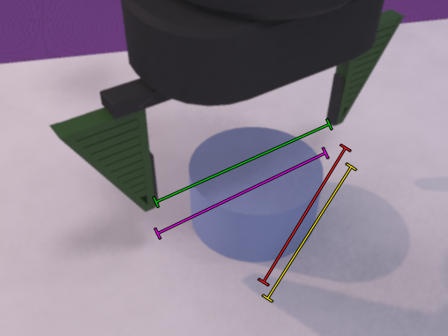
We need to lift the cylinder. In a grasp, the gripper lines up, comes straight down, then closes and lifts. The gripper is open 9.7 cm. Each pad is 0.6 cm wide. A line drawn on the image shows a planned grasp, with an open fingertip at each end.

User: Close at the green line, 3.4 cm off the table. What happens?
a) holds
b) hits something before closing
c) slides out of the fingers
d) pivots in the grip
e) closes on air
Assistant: e
